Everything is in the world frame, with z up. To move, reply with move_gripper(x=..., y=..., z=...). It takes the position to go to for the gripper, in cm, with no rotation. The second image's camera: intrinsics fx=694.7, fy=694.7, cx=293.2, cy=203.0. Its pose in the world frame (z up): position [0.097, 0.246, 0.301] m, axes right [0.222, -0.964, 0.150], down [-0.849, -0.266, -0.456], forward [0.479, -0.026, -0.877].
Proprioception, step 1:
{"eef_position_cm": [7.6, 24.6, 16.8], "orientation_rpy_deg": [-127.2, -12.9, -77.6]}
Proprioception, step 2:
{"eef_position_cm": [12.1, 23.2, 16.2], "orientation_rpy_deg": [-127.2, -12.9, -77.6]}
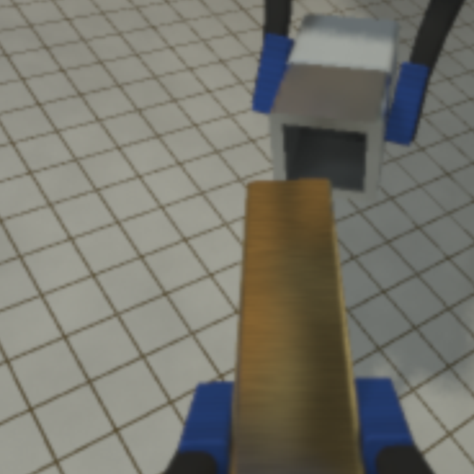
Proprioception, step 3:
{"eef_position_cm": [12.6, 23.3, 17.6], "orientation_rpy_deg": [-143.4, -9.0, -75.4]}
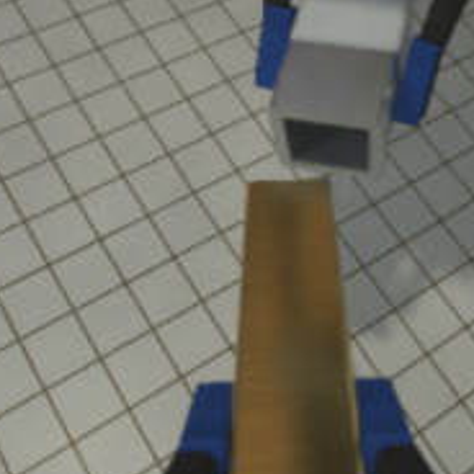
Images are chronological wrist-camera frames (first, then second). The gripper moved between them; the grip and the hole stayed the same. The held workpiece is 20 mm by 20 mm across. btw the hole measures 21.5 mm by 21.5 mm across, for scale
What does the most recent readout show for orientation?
[-143.4, -9.0, -75.4]
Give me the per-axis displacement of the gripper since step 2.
[0.5, 0.1, 1.4]
